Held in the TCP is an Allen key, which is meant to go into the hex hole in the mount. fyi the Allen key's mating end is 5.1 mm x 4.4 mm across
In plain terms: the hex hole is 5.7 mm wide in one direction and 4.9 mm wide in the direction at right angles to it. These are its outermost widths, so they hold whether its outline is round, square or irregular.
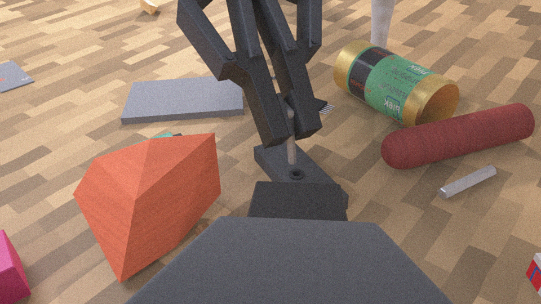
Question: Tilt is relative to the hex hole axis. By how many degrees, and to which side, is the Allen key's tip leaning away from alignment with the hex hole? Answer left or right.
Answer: 3 degrees, right
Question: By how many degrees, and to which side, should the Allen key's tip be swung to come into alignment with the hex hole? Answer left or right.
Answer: 3 degrees, left
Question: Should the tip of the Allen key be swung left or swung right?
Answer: It should be swung left.
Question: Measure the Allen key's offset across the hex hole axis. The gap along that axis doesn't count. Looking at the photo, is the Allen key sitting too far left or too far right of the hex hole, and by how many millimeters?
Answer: Too far left, 2.5 mm
